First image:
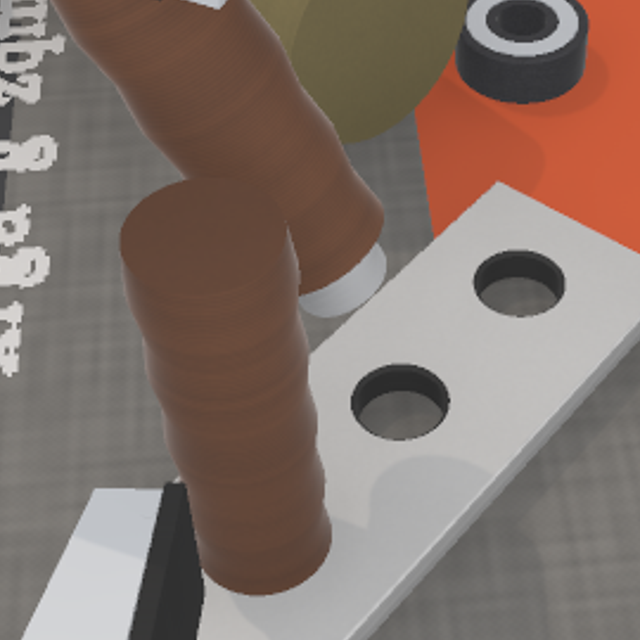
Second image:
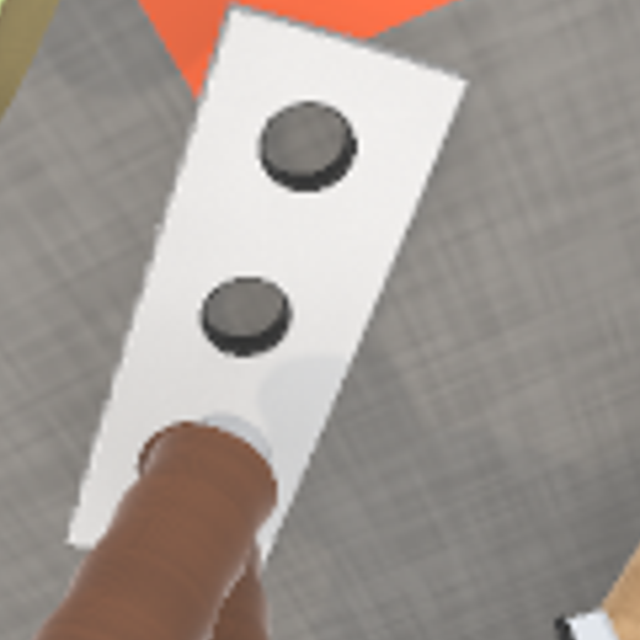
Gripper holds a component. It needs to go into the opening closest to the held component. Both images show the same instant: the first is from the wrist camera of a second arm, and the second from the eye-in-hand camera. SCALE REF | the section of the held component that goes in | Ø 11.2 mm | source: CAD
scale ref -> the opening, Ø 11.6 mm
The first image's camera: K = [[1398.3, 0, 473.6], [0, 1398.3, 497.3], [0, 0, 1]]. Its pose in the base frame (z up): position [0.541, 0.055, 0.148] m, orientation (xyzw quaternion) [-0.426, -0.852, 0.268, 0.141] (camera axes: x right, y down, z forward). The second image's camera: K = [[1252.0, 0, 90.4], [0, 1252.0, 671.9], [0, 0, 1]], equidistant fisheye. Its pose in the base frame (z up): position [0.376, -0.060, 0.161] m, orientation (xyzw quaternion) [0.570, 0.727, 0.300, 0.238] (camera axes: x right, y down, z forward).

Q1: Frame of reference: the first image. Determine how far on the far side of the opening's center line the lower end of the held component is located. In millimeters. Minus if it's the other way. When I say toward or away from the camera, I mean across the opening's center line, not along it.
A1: -2.6

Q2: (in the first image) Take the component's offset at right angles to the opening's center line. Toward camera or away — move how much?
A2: 2.6 mm away from the camera.

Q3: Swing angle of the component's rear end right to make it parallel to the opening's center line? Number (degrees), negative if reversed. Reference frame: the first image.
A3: 24
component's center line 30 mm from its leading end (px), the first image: (202, 73)
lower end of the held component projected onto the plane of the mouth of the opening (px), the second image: (216, 347)
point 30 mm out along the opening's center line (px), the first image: (392, 232)
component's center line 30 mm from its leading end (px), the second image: (138, 610)
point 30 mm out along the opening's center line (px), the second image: (269, 437)
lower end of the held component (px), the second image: (231, 447)
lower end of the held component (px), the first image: (344, 282)
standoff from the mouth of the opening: 25.1 mm
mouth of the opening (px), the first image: (400, 401)
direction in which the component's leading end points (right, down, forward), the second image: [0.41, -0.71, 0.57]

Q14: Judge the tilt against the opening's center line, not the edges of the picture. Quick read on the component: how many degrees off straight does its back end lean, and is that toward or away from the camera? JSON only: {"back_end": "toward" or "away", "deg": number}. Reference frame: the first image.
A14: {"back_end": "away", "deg": 7}
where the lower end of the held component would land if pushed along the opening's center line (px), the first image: (356, 419)
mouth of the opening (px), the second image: (246, 317)
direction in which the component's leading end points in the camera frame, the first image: [0.40, 0.58, 0.71]

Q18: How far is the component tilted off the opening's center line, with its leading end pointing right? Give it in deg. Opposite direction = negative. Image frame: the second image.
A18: 25
